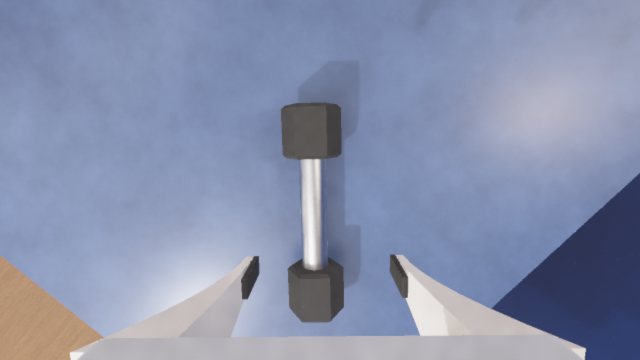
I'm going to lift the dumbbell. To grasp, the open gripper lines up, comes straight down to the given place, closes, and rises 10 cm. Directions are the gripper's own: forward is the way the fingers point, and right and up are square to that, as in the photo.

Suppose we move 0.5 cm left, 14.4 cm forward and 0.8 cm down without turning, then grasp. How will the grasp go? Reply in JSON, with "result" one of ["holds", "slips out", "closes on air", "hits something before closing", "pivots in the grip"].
{"result": "holds"}

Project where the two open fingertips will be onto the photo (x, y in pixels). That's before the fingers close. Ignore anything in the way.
(285, 210) and (352, 209)

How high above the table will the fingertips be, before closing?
1.3 cm

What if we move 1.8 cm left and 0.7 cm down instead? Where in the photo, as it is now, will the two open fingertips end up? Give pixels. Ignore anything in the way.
(222, 279) and (351, 277)

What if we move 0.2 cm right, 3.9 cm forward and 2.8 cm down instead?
(276, 282) and (378, 281)
